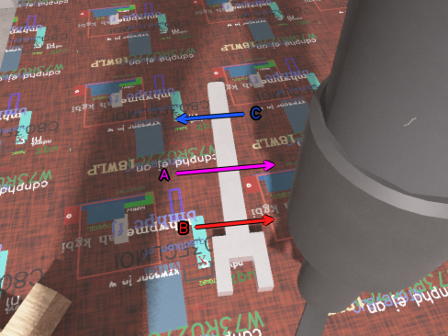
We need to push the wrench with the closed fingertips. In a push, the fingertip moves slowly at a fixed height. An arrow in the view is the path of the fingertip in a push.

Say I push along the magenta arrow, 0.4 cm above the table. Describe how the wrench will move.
It slides, and turns clockwise by about 30° (seen from above).
